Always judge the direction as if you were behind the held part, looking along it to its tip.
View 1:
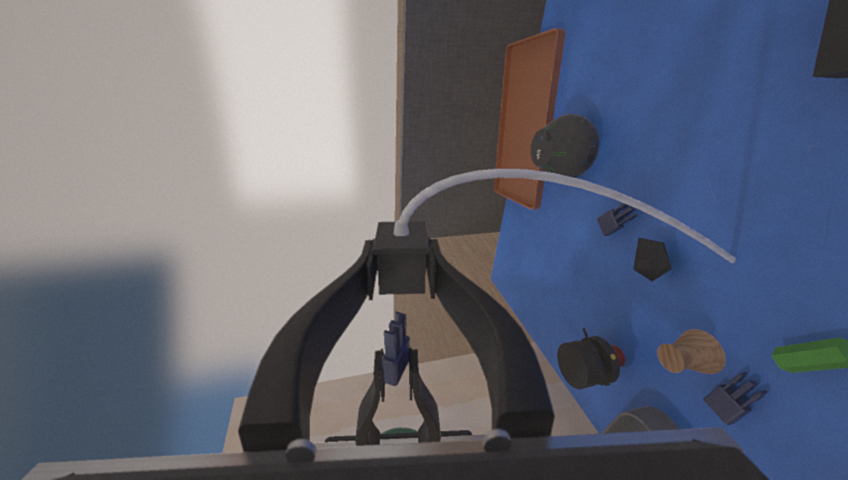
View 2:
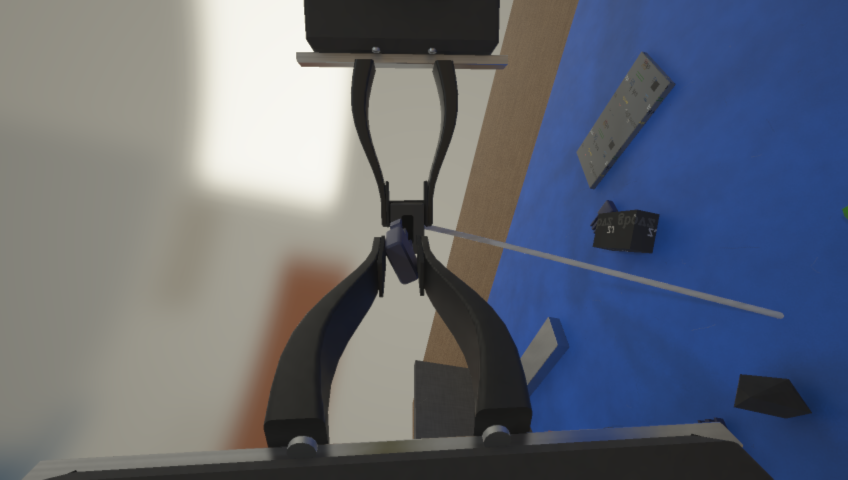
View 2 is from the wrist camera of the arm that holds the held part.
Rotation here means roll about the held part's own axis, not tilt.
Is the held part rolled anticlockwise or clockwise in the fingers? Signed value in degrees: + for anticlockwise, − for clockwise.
24
